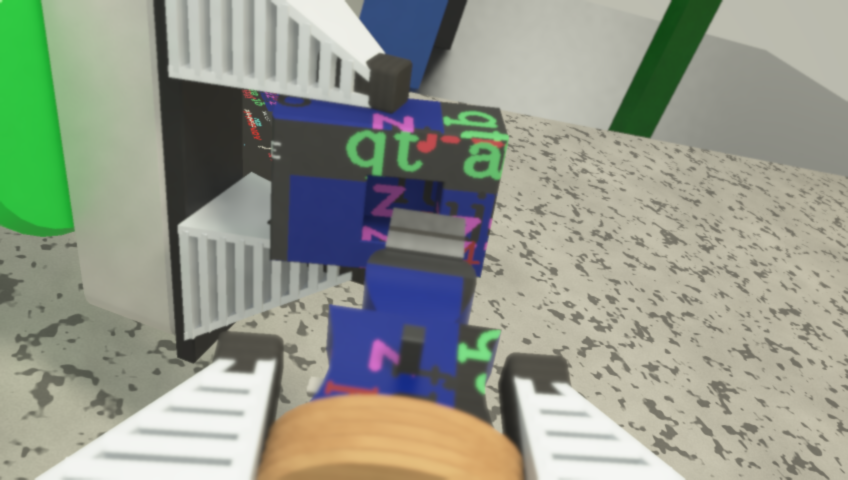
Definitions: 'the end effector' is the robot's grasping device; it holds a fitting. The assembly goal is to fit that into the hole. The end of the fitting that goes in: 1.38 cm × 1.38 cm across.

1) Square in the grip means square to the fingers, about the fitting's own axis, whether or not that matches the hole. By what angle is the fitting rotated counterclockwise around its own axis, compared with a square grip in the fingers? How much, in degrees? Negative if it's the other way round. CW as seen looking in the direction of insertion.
0
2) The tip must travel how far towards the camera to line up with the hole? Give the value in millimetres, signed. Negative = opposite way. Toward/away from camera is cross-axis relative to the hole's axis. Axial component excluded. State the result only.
-0.2
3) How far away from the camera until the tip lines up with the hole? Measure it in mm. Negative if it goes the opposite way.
+0.2
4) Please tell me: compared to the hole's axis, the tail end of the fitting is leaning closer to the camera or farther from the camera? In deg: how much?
0 deg
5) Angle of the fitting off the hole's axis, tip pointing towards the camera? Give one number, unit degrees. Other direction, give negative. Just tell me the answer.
0
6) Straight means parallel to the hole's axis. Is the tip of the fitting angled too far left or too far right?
Too far right
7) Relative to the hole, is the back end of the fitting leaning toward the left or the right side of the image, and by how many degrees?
Toward the left side, 6 degrees
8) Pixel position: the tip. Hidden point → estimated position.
(425, 241)
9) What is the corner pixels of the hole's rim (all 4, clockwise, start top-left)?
(367, 175), (444, 182), (433, 246), (361, 240)
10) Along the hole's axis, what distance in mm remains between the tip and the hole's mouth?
11.9 mm
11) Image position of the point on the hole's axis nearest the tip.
(402, 243)
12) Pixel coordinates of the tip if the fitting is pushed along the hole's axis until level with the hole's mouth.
(423, 210)
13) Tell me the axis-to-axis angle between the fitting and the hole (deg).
6 deg
